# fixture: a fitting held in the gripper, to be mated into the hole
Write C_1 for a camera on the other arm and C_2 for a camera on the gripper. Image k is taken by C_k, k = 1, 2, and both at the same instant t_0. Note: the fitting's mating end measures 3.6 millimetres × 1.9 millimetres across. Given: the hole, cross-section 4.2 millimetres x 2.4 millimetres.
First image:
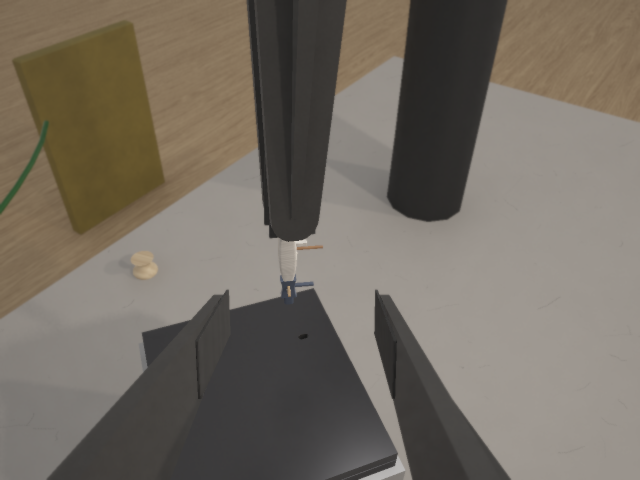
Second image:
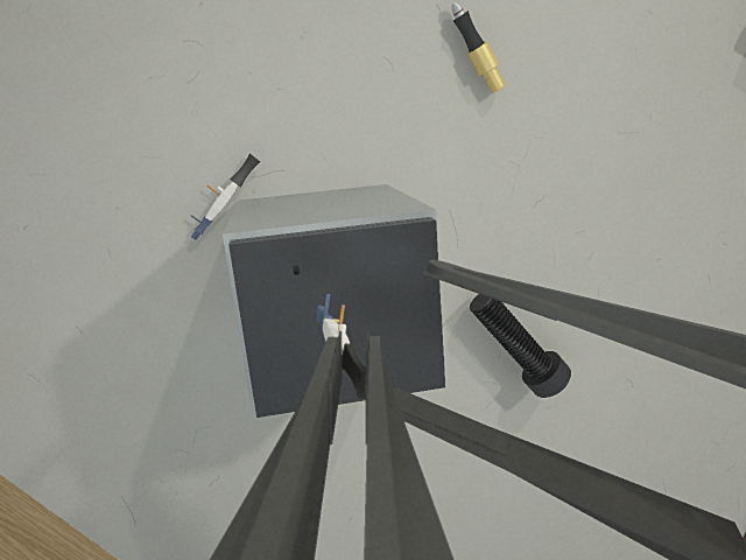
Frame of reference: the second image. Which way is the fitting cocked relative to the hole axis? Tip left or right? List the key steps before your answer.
Tip at (318, 309)
50 mm back along its center line: (352, 366)
If it were straight, that would be at (331, 363)
The difference has a component of 20.9 px right
At about 3.48 px/mm, that's 20.9 / 3.48 = 6.0 mm
Its rear end leans asin(6.0 / 50) = 7° that way, so its tip points left
=> left
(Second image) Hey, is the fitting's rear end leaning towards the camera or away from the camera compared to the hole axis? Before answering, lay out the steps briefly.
Tip at (318, 309)
50 mm back along its center line: (352, 366)
If it were straight, that would be at (331, 363)
The difference has a component of 7.8 px away from the camera
At about 3.19 px/mm, that's 7.8 / 3.19 = 2.4 mm
Its rear end leans asin(2.4 / 50) = 3° that way, so its tip points towards the camera
=> away
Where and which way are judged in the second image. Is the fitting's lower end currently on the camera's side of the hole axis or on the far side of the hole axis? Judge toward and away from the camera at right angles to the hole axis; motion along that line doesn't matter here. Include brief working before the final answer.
The second image: tip at (318, 309), hole at (296, 270)
The first image: tip at (288, 302), hole at (303, 336)
Let g be the gap along the axis, d the offset away from the second image's camera, and s the offset to the right in the second image
s ≈ 5.7 mm
In the second image it looks 15.4 mm out along the axis: 0.25 g + 0.97 d - 0.05 s = 15.4
In the first image it looks 12.7 mm out along the axis: 0.63 g - 0.3 d - 0.71 s = 12.7
Solving: g = 30.5 mm, d = 8.3 mm
=> far side
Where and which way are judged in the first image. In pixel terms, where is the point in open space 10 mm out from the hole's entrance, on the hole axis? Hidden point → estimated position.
(303, 320)
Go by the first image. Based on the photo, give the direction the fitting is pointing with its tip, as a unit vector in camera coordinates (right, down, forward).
[-0.02, 0.66, 0.75]
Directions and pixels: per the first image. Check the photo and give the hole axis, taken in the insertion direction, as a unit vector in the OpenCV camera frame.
[-0.02, 0.76, 0.65]
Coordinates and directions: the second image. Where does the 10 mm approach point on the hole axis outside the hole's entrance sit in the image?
(296, 276)
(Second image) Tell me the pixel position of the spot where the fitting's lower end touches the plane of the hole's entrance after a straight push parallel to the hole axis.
(313, 286)
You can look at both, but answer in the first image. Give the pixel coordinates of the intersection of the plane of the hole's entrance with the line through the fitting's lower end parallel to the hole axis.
(290, 352)
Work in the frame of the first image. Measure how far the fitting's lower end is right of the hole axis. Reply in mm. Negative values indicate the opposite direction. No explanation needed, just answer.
-5.7
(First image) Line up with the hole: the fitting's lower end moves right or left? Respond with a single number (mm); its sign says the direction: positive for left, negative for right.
-5.7
